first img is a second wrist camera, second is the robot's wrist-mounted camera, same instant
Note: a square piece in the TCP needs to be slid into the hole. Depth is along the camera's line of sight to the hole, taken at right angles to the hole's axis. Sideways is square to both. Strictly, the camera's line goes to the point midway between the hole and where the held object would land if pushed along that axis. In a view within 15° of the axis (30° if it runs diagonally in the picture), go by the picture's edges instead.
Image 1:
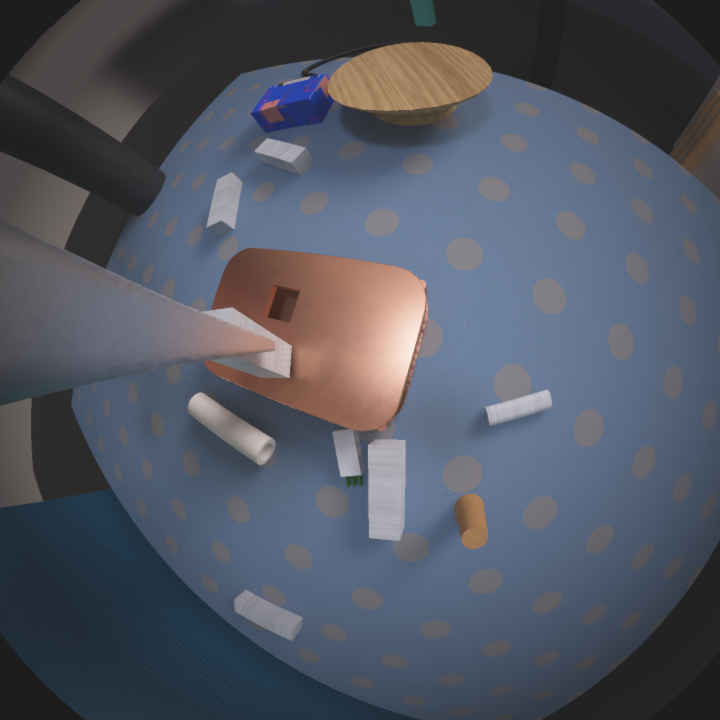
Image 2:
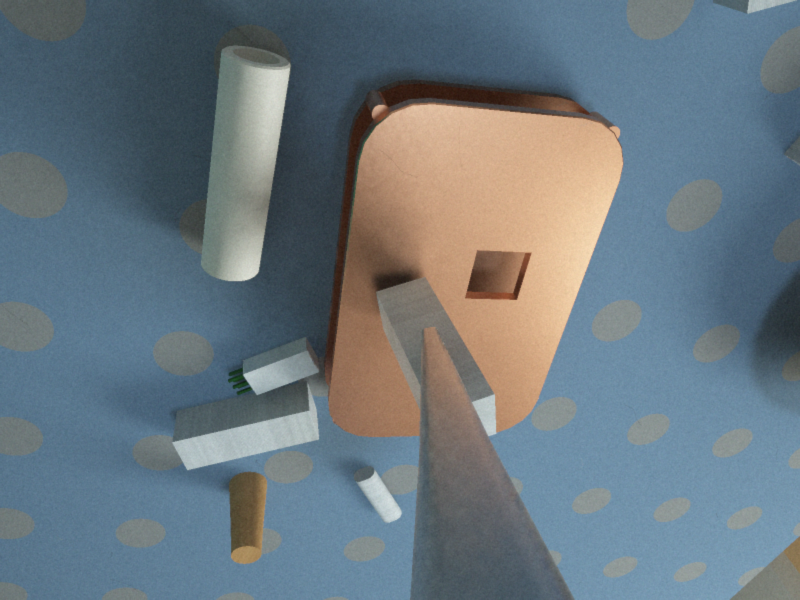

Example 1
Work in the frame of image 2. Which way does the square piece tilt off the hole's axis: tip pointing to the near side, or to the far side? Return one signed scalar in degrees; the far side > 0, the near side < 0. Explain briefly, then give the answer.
If it were straight, the square piece would be seen about 37° from end-on
It's seen about 43° from end-on
Its tail end leans 43 - 37 = 6° to the far side, so its tip points to the near side
Final answer: -6

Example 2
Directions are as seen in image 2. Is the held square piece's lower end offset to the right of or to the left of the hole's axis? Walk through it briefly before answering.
Tip at (403, 303), hole at (497, 275)
Gap along the axis ≈ 3.0 mm
Pushed straight in, it lands at (402, 298)
Its miss has a component of 96.6 px left
Scale that way ≈ 3.11 px/mm
Offset = 96.6 / 3.11 = 31.1 mm
Final answer: Left

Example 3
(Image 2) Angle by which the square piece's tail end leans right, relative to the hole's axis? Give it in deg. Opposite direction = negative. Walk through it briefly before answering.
Tip at (403, 303)
10 mm back along its center line: (414, 323)
If it were straight, that would be at (409, 322)
The difference has a component of 3.5 px right
At about 3.26 px/mm, that's 3.5 / 3.26 = 1.1 mm
Its tail end leans asin(1.1 / 10) = 6° that way, so its tip points left
Final answer: 6

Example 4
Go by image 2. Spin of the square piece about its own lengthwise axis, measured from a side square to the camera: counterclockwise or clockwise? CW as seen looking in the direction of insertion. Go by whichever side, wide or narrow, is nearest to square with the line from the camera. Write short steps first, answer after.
Across its tip, its midline runs from (379, 311) to (427, 296)
Square to the camera, that would run from (381, 315) to (426, 291)
So it's rolled about 14° clockwise
Final answer: Clockwise

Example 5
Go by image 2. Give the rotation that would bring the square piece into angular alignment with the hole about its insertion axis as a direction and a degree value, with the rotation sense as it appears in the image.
clockwise 17 deg

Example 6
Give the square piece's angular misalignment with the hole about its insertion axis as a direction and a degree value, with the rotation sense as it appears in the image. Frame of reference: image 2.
anticlockwise 17 deg
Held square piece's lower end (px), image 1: (276, 362)
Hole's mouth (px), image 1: (281, 303)
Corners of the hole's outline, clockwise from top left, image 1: (273, 284), (300, 289), (290, 323), (263, 316)
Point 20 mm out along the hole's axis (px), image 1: (260, 292)
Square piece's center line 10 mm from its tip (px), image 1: (266, 357)
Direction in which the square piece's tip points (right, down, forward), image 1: [0.18, 0.22, 0.96]
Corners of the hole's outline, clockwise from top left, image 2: (477, 250), (531, 252), (517, 299), (464, 298)
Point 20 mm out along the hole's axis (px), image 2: (518, 312)
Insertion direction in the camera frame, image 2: [-0.16, -0.57, 0.81]
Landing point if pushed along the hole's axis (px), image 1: (279, 362)

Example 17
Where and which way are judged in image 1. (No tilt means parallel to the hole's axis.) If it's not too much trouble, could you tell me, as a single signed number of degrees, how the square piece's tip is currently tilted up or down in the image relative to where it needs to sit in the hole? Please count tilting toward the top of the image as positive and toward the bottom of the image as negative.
-8°

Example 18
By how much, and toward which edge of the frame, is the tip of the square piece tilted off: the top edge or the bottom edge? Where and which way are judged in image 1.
8° toward the bottom edge

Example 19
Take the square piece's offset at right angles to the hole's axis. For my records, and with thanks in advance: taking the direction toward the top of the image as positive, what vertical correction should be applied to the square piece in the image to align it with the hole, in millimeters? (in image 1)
+29.8 mm

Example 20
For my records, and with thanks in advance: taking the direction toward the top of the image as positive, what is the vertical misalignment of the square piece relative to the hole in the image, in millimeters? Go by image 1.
-29.8 mm

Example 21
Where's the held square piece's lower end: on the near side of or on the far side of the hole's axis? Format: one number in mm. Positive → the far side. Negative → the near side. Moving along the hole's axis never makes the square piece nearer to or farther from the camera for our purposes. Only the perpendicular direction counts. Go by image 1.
-11.2

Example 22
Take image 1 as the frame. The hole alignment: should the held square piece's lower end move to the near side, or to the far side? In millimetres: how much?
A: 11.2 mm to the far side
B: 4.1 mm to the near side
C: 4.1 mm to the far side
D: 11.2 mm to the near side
A
